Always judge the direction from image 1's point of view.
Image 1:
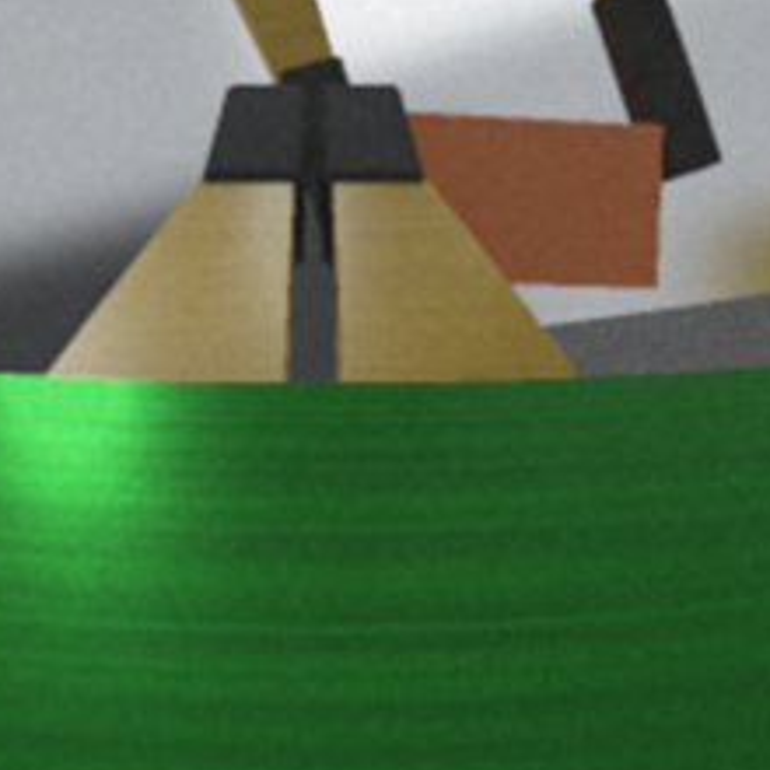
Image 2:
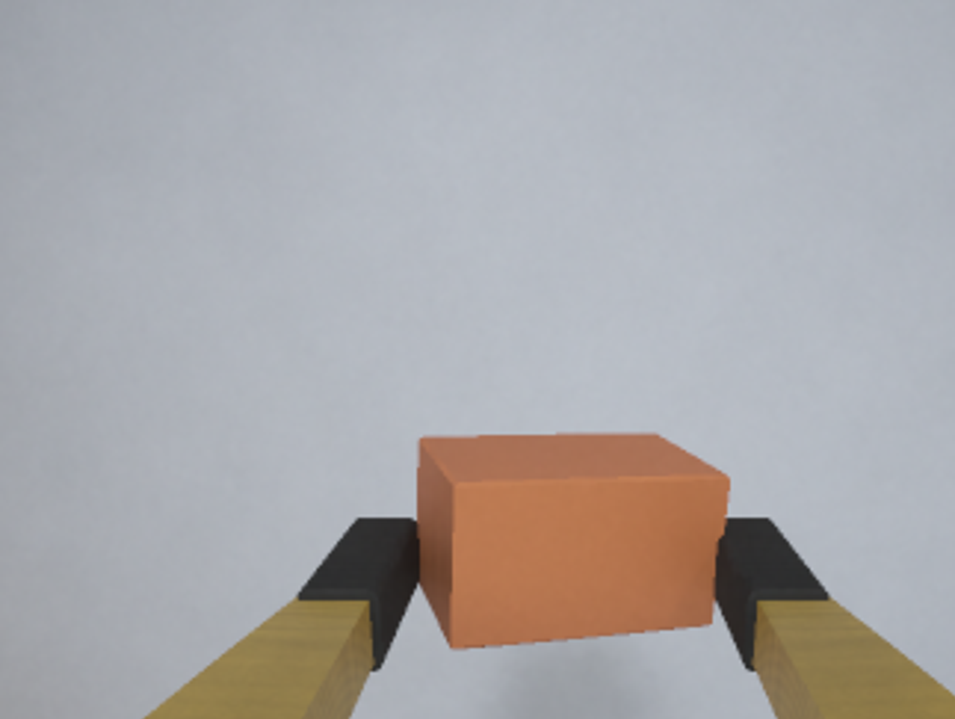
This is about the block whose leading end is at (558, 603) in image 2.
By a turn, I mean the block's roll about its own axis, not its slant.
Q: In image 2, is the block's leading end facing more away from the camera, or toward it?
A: Away
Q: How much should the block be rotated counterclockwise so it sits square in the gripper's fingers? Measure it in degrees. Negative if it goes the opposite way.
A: 19
